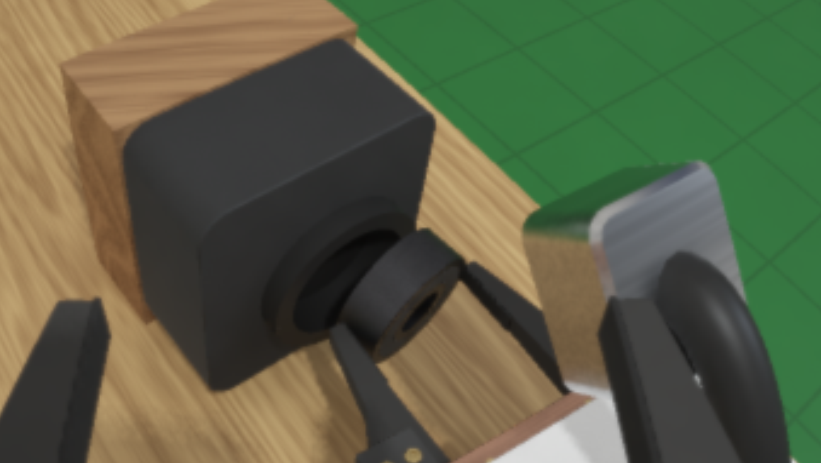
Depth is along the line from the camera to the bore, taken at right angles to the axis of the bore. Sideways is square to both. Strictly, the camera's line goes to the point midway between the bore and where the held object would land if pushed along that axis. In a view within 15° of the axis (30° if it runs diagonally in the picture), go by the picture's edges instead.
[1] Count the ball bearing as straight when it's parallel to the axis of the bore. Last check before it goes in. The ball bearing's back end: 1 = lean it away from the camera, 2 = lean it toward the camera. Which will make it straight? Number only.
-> 2
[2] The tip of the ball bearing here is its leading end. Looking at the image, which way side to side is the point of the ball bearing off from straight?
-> Left
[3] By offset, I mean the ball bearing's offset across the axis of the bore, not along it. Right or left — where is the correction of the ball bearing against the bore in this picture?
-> Left
